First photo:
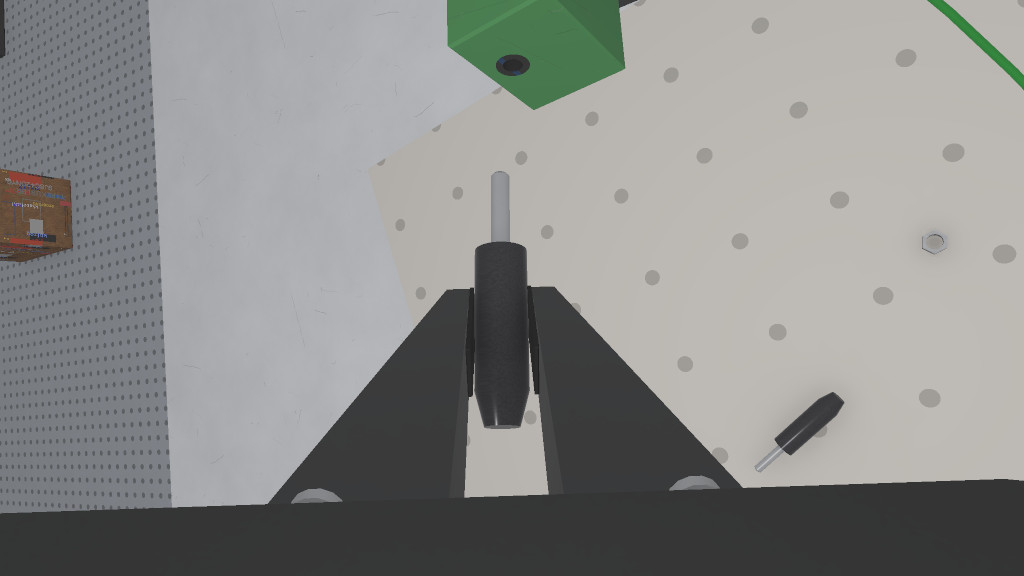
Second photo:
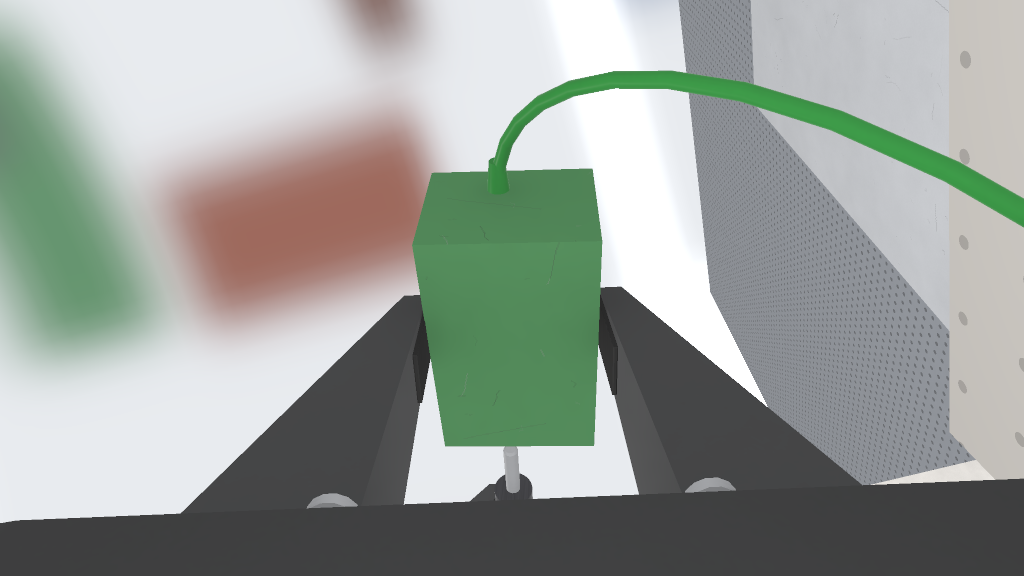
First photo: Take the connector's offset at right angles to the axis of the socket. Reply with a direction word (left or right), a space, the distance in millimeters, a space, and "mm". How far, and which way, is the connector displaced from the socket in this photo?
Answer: left 3.7 mm
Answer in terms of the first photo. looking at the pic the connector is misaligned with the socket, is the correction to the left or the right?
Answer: to the right
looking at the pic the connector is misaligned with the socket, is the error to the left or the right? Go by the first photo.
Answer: to the left
